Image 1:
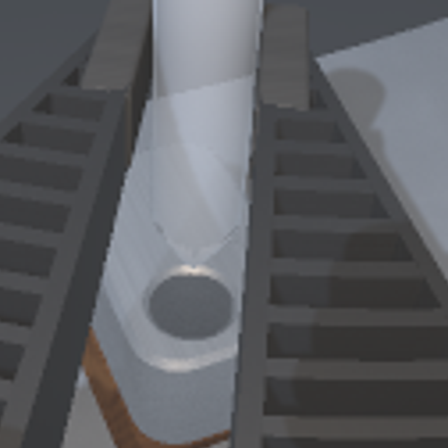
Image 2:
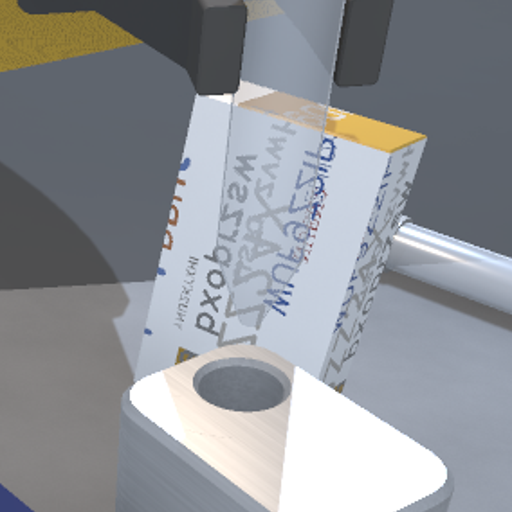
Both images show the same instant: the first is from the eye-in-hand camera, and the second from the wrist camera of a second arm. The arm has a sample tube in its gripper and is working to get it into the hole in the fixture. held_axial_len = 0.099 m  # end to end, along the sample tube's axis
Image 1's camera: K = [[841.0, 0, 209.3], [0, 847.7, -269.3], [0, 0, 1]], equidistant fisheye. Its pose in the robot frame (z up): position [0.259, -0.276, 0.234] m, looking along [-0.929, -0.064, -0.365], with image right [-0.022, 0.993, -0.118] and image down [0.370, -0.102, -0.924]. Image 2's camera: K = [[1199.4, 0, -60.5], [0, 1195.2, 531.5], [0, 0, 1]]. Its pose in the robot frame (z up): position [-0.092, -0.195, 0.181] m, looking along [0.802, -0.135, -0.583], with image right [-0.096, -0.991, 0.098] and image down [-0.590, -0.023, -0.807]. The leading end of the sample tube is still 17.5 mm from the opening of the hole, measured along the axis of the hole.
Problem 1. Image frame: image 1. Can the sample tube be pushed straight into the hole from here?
Yes. It's lined up and straight, so slide it straight in.
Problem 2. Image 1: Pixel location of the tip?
[194, 259]
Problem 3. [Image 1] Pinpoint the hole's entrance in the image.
[191, 302]
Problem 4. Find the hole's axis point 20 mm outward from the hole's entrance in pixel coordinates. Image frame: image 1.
[194, 254]
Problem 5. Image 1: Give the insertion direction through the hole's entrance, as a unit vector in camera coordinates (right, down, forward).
[-0.04, 0.95, 0.30]
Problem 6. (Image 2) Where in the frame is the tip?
[250, 321]
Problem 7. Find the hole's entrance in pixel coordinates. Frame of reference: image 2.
[241, 383]
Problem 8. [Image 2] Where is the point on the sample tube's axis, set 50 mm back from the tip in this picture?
[278, 107]
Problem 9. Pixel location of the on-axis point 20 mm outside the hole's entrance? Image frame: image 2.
[251, 311]
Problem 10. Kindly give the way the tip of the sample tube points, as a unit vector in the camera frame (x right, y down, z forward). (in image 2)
[0.05, 0.75, 0.66]
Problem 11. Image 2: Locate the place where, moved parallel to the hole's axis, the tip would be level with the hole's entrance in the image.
[241, 384]
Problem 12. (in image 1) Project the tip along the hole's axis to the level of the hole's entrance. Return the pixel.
[191, 301]
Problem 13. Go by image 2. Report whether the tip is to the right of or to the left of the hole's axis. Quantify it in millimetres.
Right, 0.1 mm
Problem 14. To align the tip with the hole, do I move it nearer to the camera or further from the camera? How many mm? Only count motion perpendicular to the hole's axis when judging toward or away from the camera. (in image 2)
Further, 0.3 mm
